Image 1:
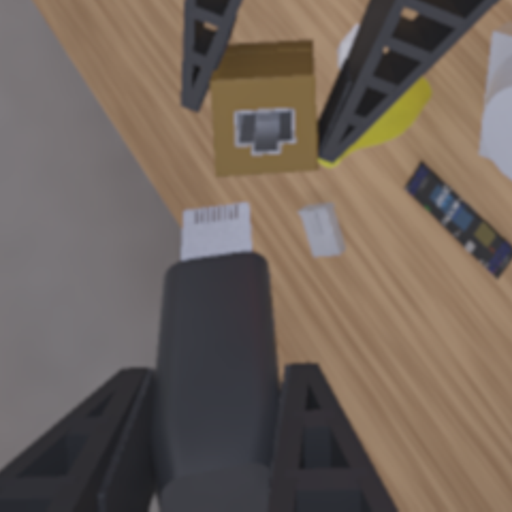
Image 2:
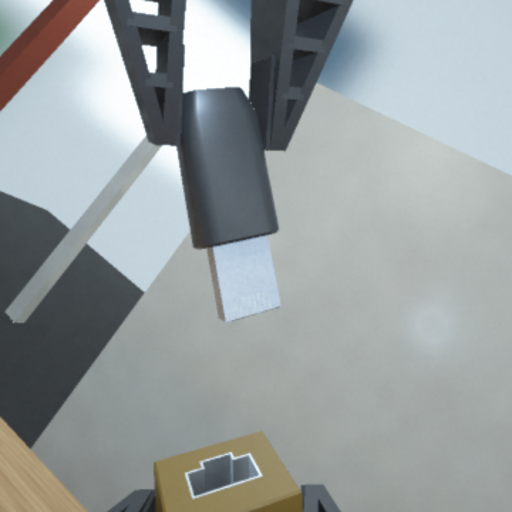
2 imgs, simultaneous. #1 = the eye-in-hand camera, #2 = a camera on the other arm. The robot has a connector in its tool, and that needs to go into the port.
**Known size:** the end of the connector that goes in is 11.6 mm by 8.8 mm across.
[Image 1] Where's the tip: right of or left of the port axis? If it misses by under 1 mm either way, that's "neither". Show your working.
Tip at (217, 220), port at (265, 127)
Gap along the axis ≈ 28.5 mm
Pushed straight in, it lands at (231, 144)
Its miss has a component of 30.5 px left
Scale that way ≈ 4.51 px/mm
Offset = 30.5 / 4.51 = 6.8 mm
So: left
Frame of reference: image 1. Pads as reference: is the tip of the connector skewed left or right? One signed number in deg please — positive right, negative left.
-10
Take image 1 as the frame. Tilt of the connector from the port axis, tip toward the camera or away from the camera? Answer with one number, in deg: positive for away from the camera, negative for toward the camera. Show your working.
Tip at (217, 220)
30 mm back along its center line: (218, 372)
If it were straight, that would be at (194, 347)
The difference has a component of 26.5 px away from the camera
At about 6.47 px/mm, that's 26.5 / 6.47 = 4.1 mm
Its rear end leans asin(4.1 / 30) = 8° that way, so its tip points toward the camera
So: -8
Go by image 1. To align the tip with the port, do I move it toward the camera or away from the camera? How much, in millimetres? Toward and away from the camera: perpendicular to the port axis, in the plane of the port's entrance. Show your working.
Image 1: tip at (217, 220), port at (265, 127)
Image 2: tip at (249, 313), port at (223, 474)
Let g be the gap along the axis, d the offset away from image 1's camera, and s the offset to the right in image 1
s ≈ -6.8 mm
In image 1 it looks 16.6 mm out along the axis: 0.44 g + 0.9 d + 0.04 s = 16.6
In image 2 it looks 26.9 mm out along the axis: 0.85 g + 0.52 d - 0.02 s = 26.9
Solving: g = 28.6 mm, d = 4.8 mm
So: toward, 4.8 mm
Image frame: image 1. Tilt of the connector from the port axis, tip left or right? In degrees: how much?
left, 7°
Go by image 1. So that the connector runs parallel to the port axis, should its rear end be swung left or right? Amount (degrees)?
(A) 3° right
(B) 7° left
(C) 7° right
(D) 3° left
B
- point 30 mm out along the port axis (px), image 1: (257, 204)
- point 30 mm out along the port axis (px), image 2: (217, 317)
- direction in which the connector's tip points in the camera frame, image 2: [0.20, 0.97, -0.13]
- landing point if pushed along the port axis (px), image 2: (255, 453)
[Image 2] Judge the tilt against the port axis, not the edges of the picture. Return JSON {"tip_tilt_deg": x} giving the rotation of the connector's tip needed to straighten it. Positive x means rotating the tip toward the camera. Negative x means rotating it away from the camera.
{"tip_tilt_deg": -7}
